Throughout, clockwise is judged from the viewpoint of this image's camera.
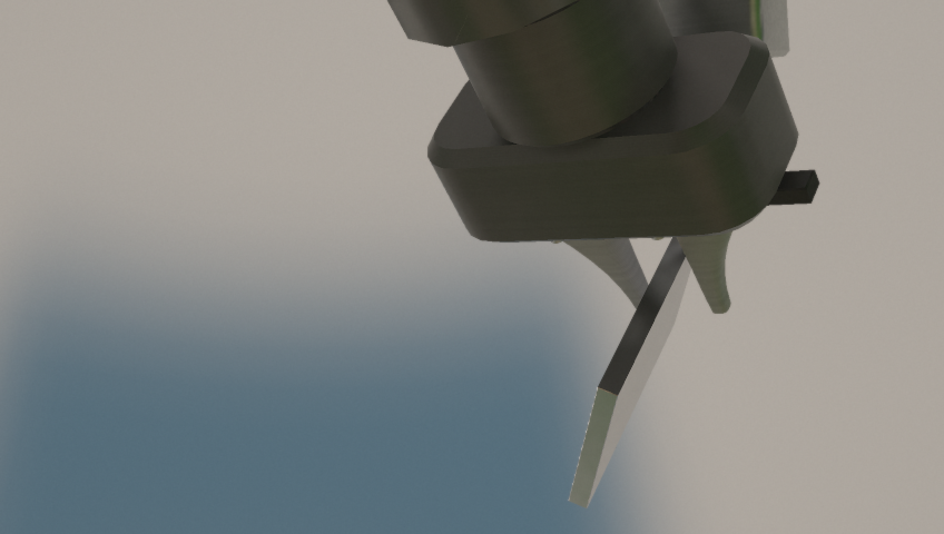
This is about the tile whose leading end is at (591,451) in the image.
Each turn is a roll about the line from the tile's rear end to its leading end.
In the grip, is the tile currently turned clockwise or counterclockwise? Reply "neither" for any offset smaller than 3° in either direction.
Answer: clockwise
